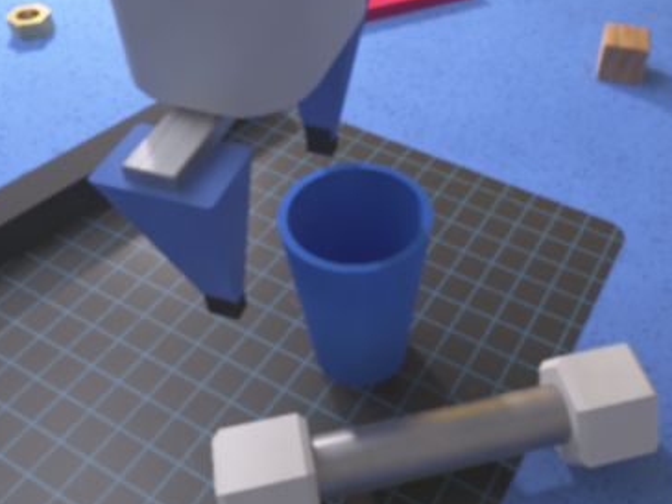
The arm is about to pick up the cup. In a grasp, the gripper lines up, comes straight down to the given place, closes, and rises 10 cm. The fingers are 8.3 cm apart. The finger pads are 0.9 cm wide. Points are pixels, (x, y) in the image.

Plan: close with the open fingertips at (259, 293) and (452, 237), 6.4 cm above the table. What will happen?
It's held firmly, and lifts cleanly.
